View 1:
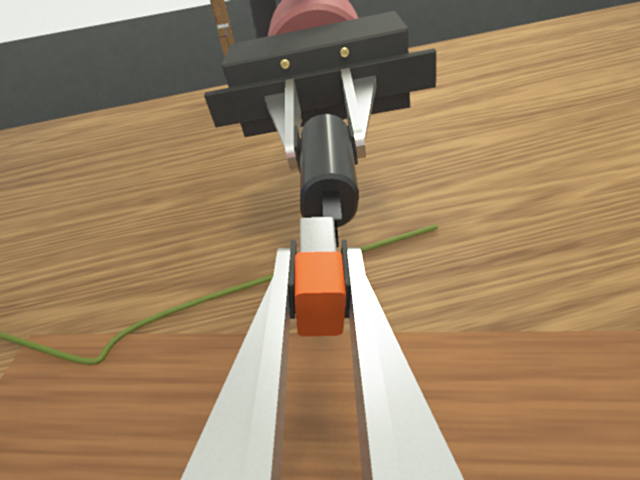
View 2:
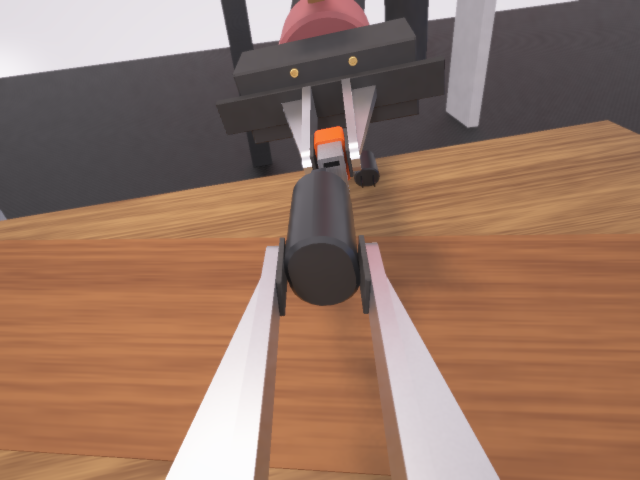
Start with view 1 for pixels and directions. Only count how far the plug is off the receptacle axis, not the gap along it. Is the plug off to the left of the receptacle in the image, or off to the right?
It's off to the right.
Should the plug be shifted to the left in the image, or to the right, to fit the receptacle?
It should be shifted to the left.
